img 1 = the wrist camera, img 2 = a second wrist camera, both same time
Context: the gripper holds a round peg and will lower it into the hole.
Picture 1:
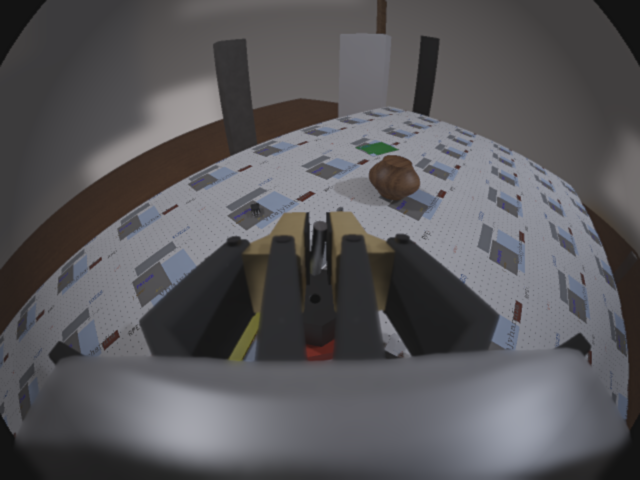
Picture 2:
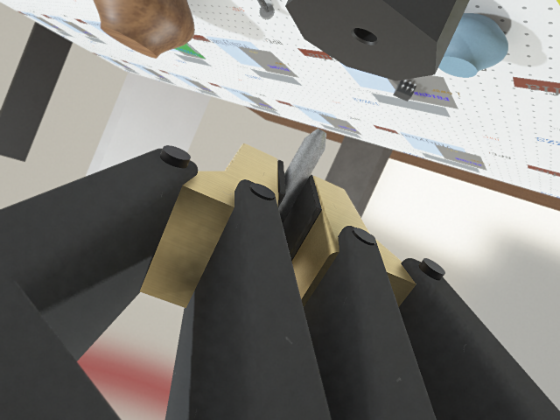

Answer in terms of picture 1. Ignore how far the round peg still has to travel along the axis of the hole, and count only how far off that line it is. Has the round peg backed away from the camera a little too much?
No

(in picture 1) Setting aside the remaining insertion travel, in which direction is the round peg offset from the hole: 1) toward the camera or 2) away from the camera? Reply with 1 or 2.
1

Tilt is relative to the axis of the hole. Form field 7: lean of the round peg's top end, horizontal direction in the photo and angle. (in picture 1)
Right, 6°

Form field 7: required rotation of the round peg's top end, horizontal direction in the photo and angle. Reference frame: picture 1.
Left, 6°
